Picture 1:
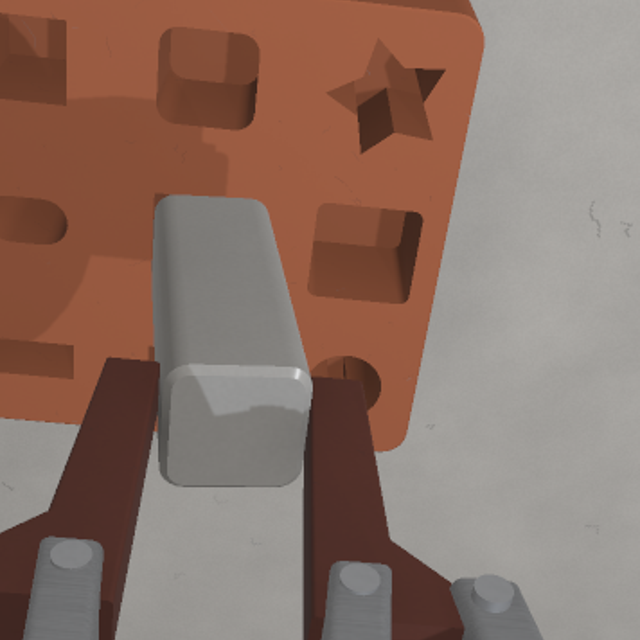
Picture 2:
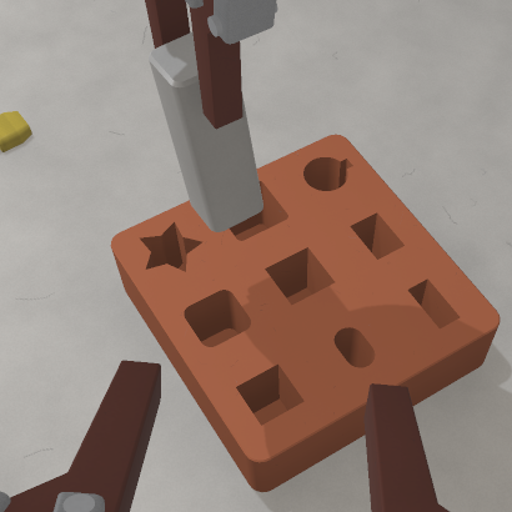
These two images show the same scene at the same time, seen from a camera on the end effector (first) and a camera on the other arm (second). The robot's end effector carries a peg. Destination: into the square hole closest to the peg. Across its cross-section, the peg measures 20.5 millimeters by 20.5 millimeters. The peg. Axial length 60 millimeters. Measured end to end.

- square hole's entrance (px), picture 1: (207, 79)
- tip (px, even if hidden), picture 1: (209, 246)
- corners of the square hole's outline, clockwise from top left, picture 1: (159, 24), (261, 36), (253, 132), (155, 121)
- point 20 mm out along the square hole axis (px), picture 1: (200, 112)
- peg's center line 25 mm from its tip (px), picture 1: (218, 311)
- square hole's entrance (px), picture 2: (217, 317)
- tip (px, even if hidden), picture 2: (227, 206)
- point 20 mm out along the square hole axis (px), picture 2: (213, 289)
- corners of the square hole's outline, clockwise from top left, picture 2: (180, 310), (227, 286), (255, 325), (206, 350)
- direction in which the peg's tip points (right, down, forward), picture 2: [0.07, 0.54, 0.84]
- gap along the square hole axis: 54.9 mm
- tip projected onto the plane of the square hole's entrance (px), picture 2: (237, 295)
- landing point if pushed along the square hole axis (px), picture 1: (226, 134)
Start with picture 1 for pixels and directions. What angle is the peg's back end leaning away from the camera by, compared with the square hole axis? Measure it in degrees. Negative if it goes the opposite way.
-3
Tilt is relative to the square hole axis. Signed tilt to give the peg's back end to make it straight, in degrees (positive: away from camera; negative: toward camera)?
+3°
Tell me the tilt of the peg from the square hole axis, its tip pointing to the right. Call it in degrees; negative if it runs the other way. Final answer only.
-7
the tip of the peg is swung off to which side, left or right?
left
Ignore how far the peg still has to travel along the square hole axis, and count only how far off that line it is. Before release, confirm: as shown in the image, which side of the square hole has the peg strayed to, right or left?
Right
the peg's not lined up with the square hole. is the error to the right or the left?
to the right
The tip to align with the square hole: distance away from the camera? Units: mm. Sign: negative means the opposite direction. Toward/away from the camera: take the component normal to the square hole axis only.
-11.3
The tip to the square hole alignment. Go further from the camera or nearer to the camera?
nearer
